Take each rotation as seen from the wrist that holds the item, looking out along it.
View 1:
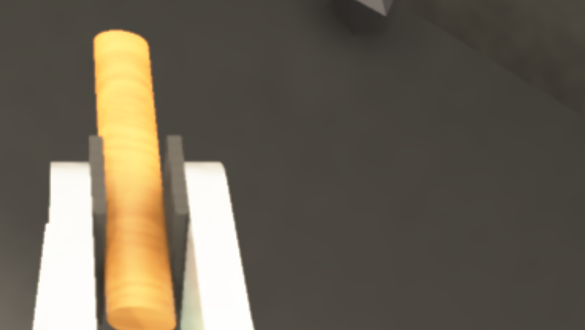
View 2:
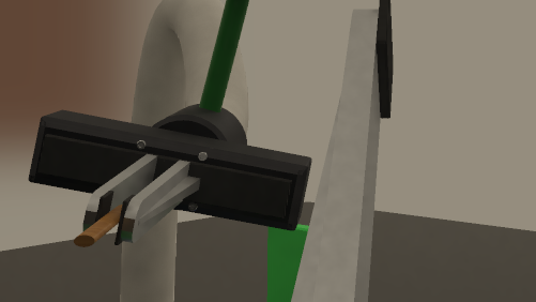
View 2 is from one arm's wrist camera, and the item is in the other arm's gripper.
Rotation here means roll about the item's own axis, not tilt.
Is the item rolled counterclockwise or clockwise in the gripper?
clockwise
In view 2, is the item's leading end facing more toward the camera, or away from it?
toward
